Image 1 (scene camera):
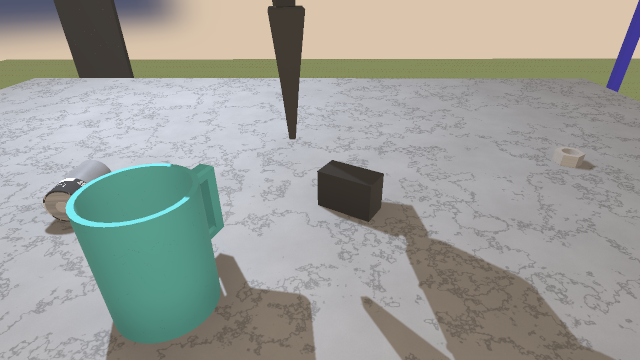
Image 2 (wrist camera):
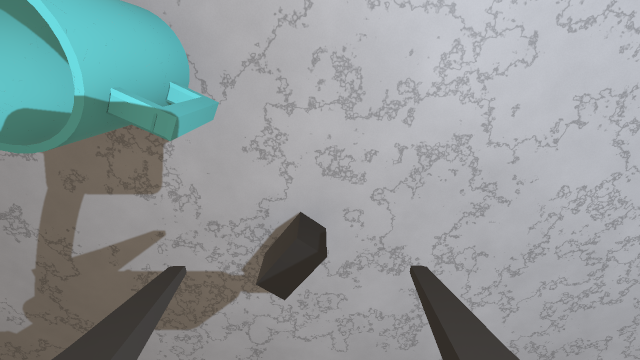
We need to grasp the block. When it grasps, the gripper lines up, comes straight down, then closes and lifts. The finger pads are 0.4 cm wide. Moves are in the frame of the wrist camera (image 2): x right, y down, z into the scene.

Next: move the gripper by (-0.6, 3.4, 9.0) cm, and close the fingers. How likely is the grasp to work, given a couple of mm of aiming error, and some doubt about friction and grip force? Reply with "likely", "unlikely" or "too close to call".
too close to call
